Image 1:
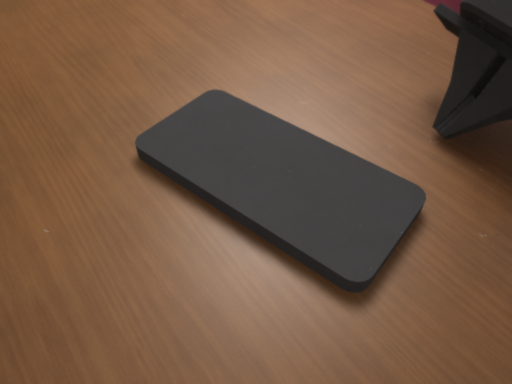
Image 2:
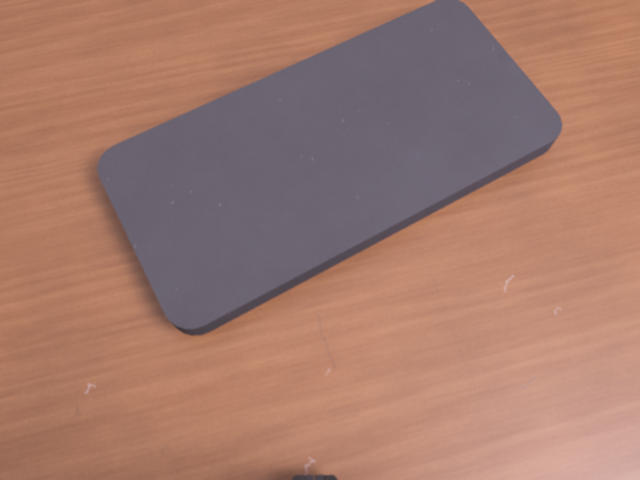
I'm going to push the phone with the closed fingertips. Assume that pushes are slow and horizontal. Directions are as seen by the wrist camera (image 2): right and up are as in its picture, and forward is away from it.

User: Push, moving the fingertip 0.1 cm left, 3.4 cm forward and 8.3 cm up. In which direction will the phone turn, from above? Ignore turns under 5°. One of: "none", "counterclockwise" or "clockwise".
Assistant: clockwise
